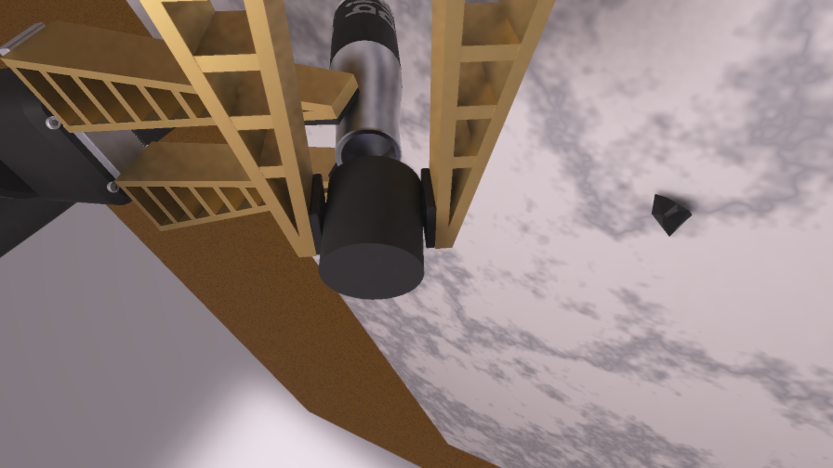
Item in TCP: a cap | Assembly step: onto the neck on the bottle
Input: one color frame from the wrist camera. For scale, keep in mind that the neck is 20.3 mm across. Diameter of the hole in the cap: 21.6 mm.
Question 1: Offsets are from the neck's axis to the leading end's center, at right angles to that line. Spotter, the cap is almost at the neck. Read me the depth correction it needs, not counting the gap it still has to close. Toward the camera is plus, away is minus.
-2.9 mm
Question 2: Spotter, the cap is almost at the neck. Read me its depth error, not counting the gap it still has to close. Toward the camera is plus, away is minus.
+2.9 mm
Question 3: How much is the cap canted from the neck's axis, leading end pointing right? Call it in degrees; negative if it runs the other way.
4
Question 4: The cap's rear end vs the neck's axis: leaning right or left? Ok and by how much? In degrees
Left, 4°
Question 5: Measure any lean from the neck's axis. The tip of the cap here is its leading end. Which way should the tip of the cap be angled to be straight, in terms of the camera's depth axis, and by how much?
Away from the camera, 9°
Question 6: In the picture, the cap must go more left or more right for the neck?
More left
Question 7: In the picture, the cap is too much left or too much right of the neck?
Too much right
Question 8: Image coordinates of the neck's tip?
x=368, y=156
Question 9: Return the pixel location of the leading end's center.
x=375, y=188
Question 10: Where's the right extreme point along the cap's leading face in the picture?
x=421, y=188
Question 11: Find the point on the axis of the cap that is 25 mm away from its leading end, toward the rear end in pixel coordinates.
x=372, y=264
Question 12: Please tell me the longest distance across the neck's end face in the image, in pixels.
64 px
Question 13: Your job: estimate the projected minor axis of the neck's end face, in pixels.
52 px
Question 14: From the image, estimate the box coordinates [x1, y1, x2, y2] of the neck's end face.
[336, 129, 400, 181]
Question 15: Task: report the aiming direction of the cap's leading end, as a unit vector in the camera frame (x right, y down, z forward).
[-0.02, -0.80, 0.60]
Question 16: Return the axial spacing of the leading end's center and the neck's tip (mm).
18.7 mm
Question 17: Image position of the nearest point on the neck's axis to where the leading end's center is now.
x=370, y=196
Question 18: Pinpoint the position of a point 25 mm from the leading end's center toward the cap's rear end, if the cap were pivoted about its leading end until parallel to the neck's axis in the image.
x=378, y=254
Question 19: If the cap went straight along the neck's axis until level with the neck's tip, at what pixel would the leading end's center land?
x=373, y=148
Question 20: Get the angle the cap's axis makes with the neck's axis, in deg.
10°
